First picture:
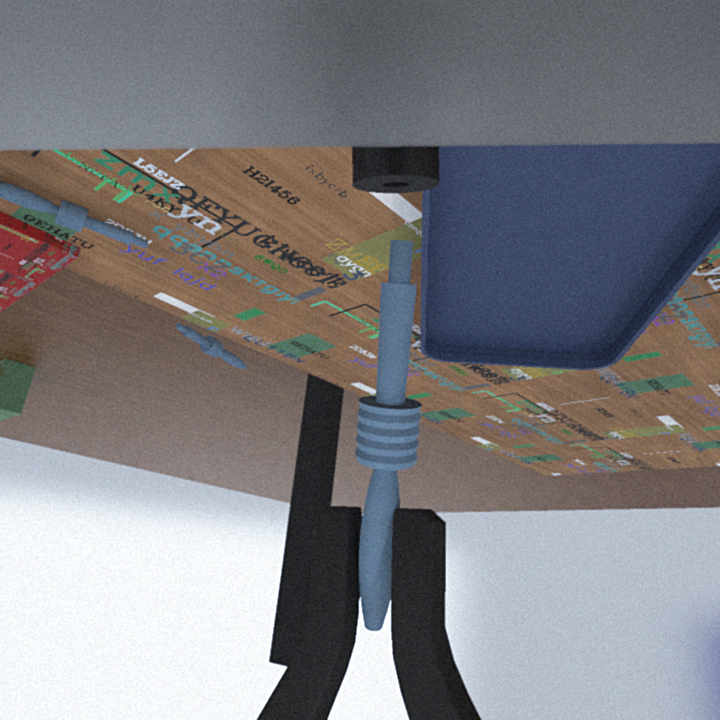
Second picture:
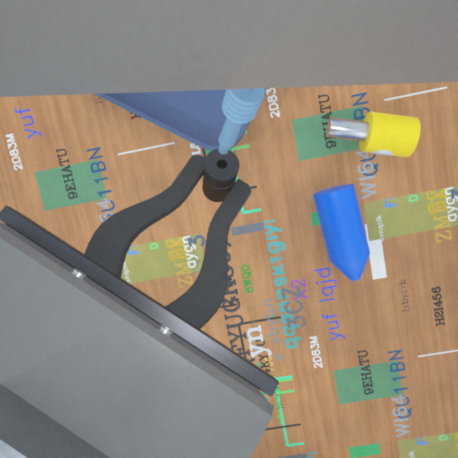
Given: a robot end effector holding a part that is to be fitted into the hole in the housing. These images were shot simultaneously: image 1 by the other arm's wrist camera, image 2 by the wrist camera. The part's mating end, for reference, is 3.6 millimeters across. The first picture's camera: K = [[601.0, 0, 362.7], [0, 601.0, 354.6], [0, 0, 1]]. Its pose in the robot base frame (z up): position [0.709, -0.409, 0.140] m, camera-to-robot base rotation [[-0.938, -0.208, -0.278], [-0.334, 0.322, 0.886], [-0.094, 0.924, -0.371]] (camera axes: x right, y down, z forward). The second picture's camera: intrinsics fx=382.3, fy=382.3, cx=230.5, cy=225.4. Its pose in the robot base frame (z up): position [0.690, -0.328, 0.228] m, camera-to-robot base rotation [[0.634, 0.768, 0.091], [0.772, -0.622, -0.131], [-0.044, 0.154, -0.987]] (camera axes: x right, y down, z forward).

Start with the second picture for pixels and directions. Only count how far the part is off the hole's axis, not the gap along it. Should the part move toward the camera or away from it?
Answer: toward
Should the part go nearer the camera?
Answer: Yes
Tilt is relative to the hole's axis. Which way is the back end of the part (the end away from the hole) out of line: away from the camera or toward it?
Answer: Away from the camera
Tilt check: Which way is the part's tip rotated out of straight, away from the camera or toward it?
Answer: The tip is rotated 1.7° toward the camera.
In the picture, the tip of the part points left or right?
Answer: left
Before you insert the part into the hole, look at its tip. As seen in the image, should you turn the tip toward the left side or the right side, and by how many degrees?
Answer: The right side, 5.5 degrees
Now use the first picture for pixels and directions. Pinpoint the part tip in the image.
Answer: [402, 240]
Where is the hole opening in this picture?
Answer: [395, 184]
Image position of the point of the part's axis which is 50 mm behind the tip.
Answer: [380, 536]
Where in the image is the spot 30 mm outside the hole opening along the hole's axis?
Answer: [397, 373]
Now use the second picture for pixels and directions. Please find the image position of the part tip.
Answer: [223, 150]
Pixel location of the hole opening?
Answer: [222, 164]
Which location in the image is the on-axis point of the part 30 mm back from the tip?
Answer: [242, 101]
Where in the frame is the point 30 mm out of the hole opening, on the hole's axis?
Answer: [229, 122]
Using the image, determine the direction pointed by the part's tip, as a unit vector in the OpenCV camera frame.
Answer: [-0.20, 0.29, 0.94]
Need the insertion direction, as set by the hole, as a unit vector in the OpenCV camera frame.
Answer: [-0.10, 0.28, 0.95]
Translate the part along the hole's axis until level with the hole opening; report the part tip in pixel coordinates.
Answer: [221, 160]
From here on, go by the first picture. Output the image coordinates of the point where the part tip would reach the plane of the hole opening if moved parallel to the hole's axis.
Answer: [401, 186]
